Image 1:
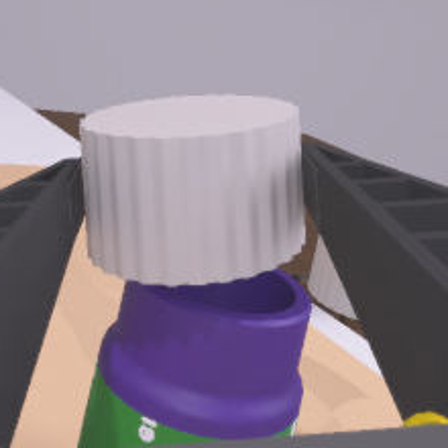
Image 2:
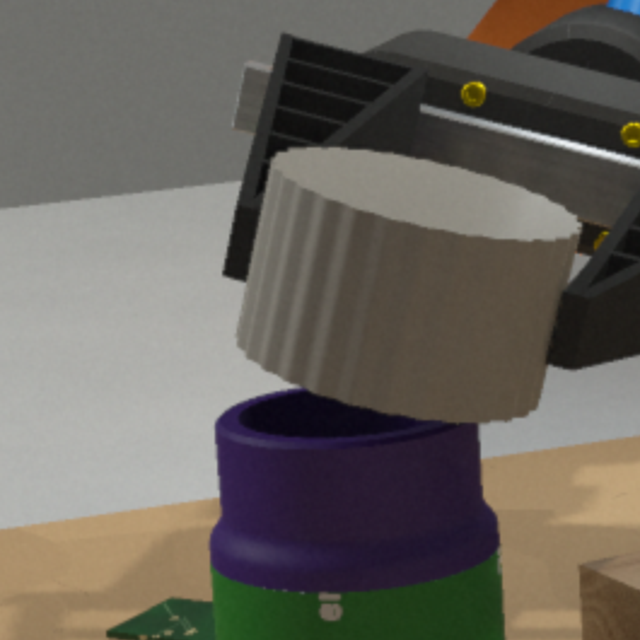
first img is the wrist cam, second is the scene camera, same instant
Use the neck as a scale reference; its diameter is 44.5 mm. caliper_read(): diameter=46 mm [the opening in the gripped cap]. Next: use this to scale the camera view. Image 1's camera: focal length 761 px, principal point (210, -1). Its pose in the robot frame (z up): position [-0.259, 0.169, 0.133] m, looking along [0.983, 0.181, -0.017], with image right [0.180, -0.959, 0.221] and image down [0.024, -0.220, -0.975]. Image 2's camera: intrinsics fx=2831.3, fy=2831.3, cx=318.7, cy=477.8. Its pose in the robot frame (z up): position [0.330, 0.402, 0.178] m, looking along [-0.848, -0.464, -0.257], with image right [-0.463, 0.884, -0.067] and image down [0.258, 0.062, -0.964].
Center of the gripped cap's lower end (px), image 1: (196, 240)
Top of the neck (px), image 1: (221, 277)
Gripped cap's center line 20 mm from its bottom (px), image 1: (192, 157)
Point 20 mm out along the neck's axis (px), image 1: (240, 196)
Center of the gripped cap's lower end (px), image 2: (387, 368)
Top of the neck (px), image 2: (345, 410)
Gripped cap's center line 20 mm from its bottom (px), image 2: (413, 254)
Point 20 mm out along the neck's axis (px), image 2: (338, 294)
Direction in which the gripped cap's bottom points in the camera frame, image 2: [-0.20, 0.93, 0.31]
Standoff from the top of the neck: 0.7 cm
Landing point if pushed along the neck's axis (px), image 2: (390, 411)
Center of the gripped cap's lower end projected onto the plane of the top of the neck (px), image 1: (190, 270)
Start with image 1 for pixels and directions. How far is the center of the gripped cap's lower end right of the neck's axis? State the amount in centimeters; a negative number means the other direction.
-0.8
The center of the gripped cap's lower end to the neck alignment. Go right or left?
Right
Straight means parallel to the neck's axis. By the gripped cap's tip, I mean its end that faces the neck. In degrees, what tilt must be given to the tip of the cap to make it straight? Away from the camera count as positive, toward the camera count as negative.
-3°
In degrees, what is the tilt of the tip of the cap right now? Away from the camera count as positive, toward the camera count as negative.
+3°
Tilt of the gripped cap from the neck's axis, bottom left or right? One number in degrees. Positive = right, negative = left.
16
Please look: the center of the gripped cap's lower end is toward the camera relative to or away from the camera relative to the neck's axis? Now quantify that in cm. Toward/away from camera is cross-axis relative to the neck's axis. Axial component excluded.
Toward, 0.1 cm
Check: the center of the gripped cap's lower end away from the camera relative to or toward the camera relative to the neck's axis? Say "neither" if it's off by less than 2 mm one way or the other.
neither
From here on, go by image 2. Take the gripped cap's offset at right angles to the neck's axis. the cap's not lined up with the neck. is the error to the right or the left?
to the right
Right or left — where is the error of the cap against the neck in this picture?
Right
